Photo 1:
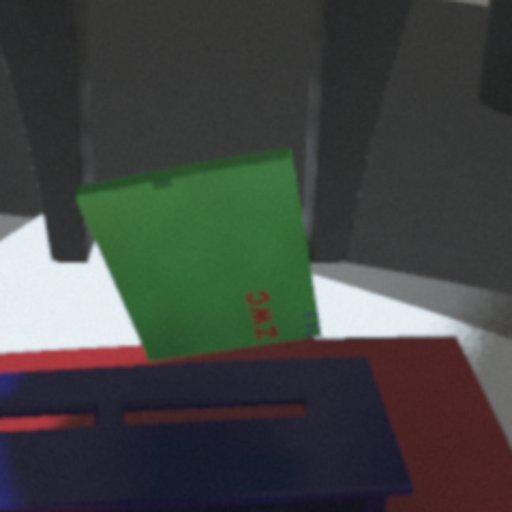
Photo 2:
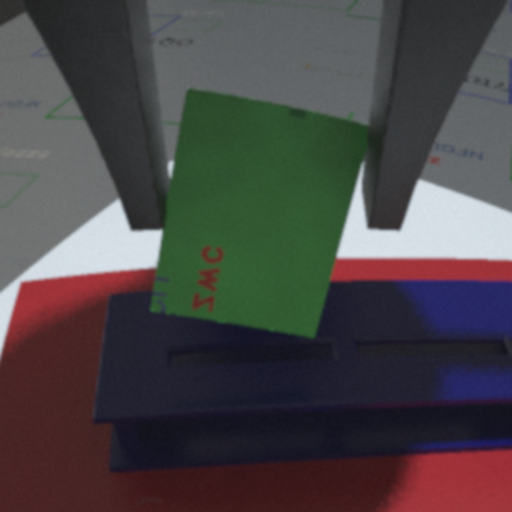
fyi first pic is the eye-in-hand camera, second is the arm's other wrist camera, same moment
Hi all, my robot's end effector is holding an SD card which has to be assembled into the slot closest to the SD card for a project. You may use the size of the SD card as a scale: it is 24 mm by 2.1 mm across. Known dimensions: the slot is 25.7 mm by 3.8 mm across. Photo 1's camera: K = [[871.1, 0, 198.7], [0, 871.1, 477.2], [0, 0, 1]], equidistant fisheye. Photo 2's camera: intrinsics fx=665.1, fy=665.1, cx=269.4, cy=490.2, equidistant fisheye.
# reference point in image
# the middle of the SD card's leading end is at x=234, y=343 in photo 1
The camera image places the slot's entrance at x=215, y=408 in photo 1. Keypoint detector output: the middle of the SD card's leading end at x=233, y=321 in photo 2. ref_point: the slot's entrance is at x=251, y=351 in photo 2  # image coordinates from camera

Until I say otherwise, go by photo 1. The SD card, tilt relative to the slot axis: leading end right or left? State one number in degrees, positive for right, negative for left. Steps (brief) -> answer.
Leading end at x=234, y=343
30 mm back along its center line: x=185, y=183
If it were straight, that would be at x=239, y=137
The difference has a component of 52.5 px left
At about 8.8 px/mm, that's 52.5 / 8.8 = 6.0 mm
Its back end leans asin(6.0 / 30) = 12° that way, so its leading end points right
Answer: 12
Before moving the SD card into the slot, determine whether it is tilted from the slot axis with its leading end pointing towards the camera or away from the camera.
away
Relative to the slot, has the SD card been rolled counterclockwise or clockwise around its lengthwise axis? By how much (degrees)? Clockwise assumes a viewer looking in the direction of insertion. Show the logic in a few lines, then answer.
Across its leading end, its midline runs from x=149, y=356 to x=321, y=330
Matched to the slot, that would run from x=149, y=361 to x=320, y=325
So it's rolled about 4° clockwise
Answer: clockwise, 4°
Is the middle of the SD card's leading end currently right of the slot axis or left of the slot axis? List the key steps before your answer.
Leading end at x=234, y=343, slot at x=215, y=408
Gap along the axis ≈ 9.1 mm
Pushed straight in, it lands at x=232, y=395
Its miss has a component of 16.9 px right
Scale that way ≈ 7.06 px/mm
Offset = 16.9 / 7.06 = 2.4 mm
Answer: right
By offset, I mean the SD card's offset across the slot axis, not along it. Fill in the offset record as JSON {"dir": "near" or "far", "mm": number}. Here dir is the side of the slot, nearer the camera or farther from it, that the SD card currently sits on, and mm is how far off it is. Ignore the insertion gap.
{"dir": "far", "mm": 3.0}
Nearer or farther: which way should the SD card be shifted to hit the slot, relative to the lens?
Nearer
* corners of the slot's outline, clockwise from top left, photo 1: x=123, y=404, x=303, y=396, x=307, y=413, x=123, y=421
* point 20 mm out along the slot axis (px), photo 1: x=217, y=286
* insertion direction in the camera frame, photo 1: [0.00, 0.72, 0.69]
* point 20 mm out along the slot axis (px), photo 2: x=249, y=249
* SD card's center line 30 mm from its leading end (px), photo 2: x=277, y=118
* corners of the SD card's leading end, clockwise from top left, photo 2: x=152, y=305, x=312, y=332, x=314, y=338, x=150, y=311
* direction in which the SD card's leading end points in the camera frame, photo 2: [-0.21, 0.76, 0.62]
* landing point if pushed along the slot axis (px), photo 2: x=235, y=364
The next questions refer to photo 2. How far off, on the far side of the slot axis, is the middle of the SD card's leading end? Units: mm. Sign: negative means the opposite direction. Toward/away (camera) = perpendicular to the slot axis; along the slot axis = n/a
-2.7
